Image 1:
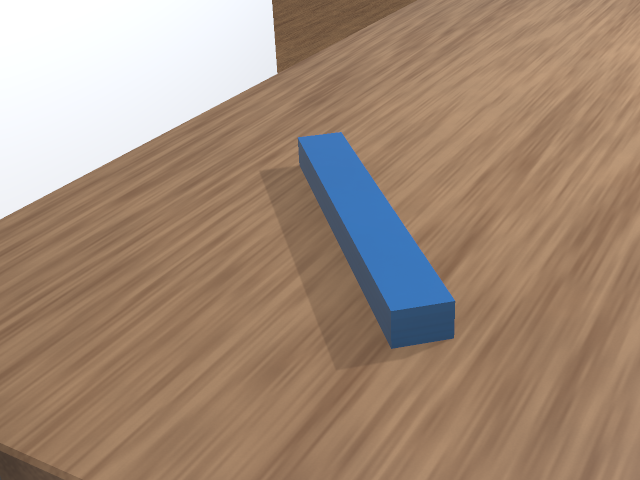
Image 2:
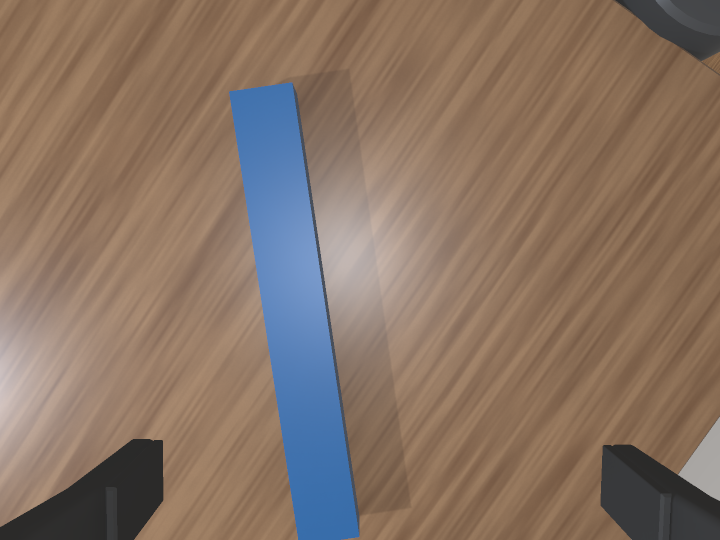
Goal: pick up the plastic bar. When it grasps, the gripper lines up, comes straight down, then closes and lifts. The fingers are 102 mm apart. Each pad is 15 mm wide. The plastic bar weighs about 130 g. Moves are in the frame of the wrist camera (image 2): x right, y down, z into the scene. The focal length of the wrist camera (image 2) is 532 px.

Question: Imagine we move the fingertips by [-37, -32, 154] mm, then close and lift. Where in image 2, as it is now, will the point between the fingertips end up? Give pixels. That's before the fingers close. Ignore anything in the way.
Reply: [300, 300]

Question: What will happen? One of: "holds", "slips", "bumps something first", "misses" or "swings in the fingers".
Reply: holds

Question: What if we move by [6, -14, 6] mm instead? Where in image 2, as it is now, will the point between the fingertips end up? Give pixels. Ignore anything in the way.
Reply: [405, 406]

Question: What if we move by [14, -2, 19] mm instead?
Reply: [431, 439]

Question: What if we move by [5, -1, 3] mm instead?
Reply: [404, 463]

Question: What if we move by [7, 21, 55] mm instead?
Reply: [397, 473]
